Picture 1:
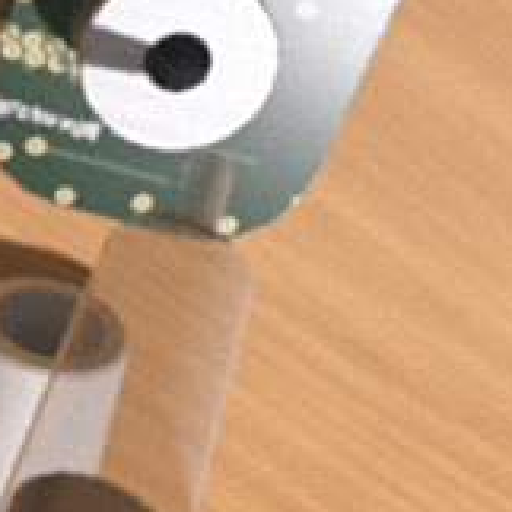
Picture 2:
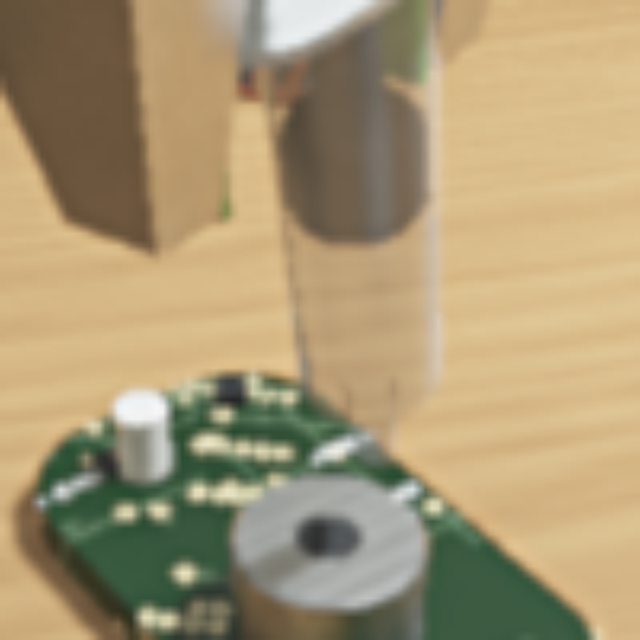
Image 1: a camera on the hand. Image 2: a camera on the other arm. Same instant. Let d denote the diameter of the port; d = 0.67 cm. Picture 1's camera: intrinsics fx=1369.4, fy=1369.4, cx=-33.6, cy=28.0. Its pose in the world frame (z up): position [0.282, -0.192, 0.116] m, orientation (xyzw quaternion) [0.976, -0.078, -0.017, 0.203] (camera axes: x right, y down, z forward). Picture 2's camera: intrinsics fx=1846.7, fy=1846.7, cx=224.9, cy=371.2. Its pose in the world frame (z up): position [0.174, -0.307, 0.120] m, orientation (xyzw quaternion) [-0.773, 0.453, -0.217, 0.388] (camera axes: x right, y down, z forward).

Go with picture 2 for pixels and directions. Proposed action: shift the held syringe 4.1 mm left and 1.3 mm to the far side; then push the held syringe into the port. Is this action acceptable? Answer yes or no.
No. Tilt the held syringe's tail end 4° right and 21° to the far side, pivoting on its tip. Then make that move, and push it straight in.

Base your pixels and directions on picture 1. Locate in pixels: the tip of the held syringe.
[210, 168]

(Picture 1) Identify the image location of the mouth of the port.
[178, 62]

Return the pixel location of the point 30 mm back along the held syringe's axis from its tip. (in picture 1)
[124, 426]

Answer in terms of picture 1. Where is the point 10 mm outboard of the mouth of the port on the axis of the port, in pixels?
[194, 111]

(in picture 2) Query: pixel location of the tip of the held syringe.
[375, 446]

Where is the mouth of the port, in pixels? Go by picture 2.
[328, 536]

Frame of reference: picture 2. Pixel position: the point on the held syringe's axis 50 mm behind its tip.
[349, 91]

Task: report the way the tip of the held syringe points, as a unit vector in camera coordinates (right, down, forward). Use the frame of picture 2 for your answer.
[0.11, 0.52, 0.85]

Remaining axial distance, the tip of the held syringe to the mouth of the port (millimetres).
12.6 mm

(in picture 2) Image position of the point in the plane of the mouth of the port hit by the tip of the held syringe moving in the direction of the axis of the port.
[371, 548]

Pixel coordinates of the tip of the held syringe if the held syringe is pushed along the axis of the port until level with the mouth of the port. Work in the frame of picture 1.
[189, 102]

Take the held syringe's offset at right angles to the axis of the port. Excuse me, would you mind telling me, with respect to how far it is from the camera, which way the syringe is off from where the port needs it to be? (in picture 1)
Too far from the camera

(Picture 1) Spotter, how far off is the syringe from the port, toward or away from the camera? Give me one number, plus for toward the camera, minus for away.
-4.3 mm
